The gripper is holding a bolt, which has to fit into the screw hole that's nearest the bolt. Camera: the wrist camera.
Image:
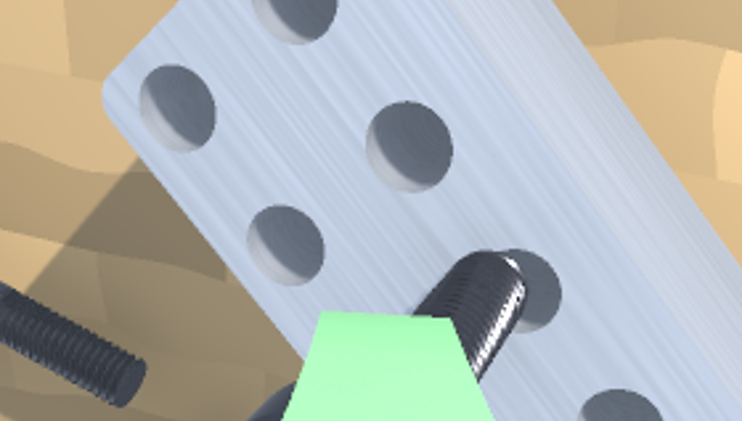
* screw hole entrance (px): [517, 291]
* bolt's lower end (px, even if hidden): [488, 288]
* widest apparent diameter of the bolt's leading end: 77 px
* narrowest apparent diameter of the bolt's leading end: 70 px
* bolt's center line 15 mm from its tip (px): [467, 317]
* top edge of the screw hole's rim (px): [519, 249]
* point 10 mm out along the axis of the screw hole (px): [504, 311]
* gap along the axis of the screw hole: 1.1 mm
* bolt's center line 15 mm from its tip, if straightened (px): [468, 317]
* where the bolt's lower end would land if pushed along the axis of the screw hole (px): [490, 286]
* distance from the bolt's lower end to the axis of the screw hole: 5.3 mm
